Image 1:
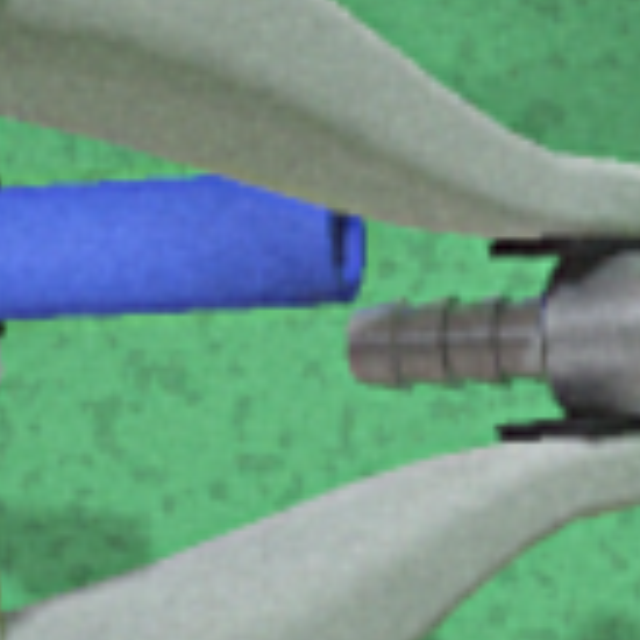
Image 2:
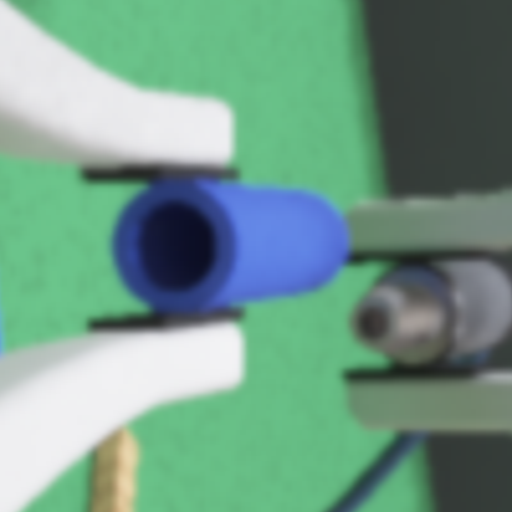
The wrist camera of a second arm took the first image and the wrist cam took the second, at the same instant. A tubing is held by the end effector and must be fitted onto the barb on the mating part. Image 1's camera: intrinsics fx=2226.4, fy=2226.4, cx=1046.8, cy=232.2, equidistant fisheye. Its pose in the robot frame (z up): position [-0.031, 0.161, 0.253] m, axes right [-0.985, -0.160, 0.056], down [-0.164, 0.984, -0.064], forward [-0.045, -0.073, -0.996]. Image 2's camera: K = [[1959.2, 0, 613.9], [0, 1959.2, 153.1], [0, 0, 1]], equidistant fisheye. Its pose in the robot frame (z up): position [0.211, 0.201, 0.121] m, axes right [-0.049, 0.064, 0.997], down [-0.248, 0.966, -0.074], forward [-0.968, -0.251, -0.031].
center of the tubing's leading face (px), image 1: [348, 236]
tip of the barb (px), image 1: [359, 347]
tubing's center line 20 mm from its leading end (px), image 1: [117, 248]
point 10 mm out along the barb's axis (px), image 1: [240, 352]
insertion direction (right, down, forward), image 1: [1.00, -0.05, -0.06]
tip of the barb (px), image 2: [373, 322]
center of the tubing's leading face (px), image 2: [297, 242]
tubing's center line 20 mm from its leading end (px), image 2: [250, 243]
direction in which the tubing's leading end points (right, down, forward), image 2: [0.06, 0.04, 1.00]
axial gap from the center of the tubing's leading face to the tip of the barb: 3.2 mm
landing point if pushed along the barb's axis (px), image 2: [306, 242]
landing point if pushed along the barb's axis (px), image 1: [386, 234]

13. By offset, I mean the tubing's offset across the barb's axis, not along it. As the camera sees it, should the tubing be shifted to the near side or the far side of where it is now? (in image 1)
the near side

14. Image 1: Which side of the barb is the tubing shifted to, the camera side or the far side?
The far side, 7.2 mm.

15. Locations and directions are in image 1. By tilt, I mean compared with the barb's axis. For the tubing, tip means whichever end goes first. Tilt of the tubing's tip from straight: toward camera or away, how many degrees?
Away, 5°

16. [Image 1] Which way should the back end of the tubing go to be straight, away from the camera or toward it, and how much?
Away from the camera, 5 degrees.

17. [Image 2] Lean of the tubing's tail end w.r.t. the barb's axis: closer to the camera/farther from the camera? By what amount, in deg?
5 deg closer

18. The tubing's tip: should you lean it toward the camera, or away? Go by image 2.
toward
